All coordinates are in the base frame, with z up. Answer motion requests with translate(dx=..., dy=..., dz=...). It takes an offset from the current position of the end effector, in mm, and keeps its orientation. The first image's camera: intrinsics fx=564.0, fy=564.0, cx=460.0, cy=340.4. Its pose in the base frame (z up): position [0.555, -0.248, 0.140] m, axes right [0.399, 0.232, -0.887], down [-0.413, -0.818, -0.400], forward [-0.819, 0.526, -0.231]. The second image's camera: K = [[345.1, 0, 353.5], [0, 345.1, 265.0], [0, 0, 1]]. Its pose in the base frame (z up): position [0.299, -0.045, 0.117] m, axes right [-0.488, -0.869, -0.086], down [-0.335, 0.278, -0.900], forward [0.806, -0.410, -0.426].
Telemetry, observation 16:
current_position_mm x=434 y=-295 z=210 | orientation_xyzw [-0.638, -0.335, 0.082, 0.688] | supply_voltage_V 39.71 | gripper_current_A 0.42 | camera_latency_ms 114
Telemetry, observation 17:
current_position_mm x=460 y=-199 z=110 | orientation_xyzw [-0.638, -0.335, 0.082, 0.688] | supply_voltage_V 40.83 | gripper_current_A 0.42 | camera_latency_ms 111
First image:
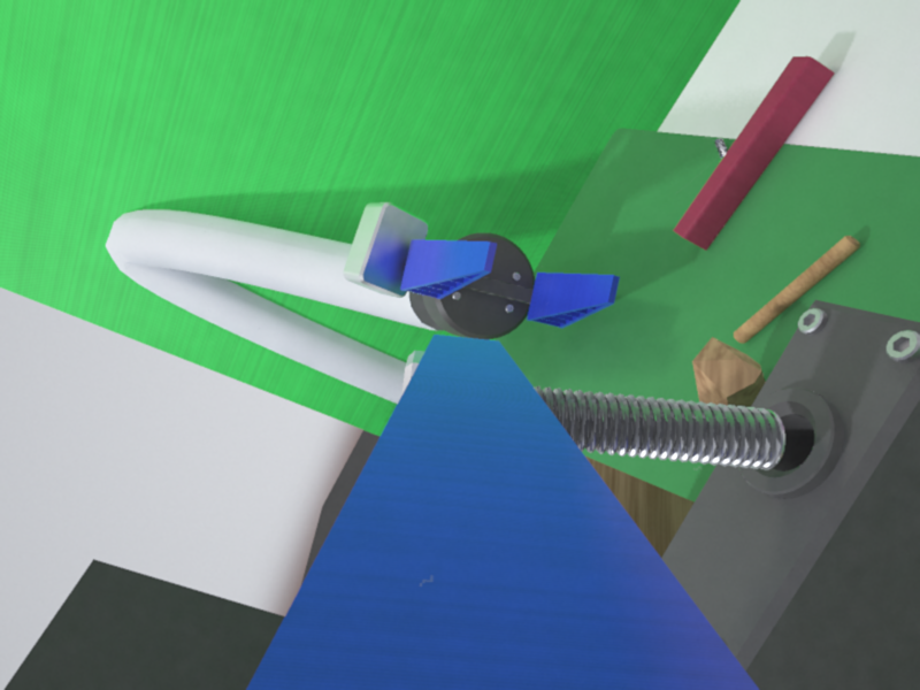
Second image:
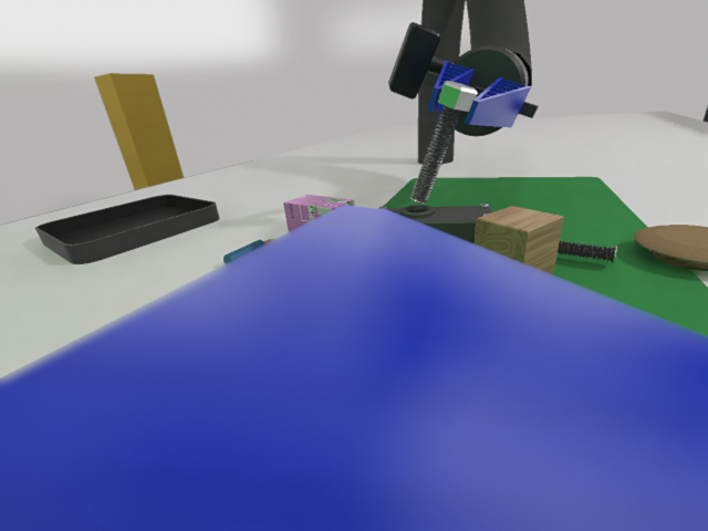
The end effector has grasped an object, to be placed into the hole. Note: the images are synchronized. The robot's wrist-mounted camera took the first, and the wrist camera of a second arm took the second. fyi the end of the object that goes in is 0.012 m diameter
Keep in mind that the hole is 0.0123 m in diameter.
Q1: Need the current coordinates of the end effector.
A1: x=460 y=-199 z=110
